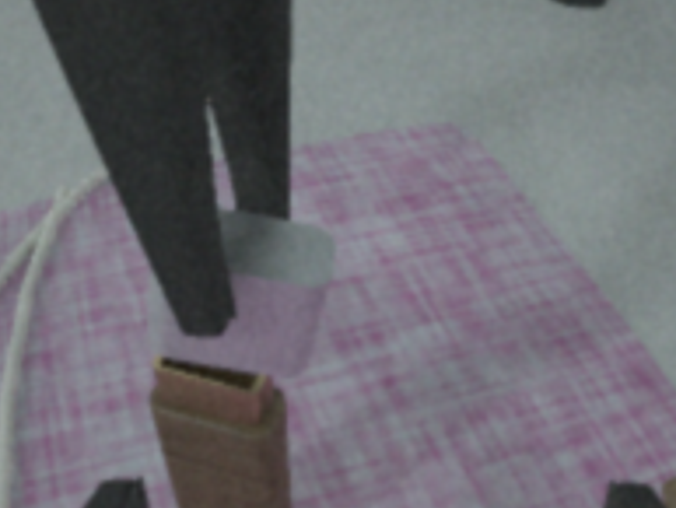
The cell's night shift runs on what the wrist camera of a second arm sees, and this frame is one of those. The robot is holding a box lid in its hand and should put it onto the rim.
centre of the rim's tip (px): (211, 363)
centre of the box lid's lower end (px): (229, 336)
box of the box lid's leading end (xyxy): [141, 293, 312, 383]
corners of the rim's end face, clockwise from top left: (169, 334), (273, 361), (256, 395), (149, 366)
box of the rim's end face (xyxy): [149, 334, 273, 395]
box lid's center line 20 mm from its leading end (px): (243, 255)
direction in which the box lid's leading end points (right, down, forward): [-0.20, 0.64, 0.75]
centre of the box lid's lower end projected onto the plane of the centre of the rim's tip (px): (234, 378)
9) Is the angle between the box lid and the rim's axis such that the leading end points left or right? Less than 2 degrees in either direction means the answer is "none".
left
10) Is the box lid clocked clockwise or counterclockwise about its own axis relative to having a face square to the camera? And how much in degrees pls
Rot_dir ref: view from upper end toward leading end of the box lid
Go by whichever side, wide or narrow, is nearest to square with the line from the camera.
clockwise, 1.6 degrees
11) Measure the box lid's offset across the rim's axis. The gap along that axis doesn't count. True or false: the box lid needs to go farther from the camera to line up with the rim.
True
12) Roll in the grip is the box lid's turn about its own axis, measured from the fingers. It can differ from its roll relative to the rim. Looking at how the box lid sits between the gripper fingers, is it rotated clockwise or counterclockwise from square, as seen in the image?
Counterclockwise
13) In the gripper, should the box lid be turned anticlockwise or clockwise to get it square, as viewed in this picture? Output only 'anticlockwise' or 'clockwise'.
clockwise
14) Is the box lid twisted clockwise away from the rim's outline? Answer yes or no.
No
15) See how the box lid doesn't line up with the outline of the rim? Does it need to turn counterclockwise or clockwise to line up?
clockwise
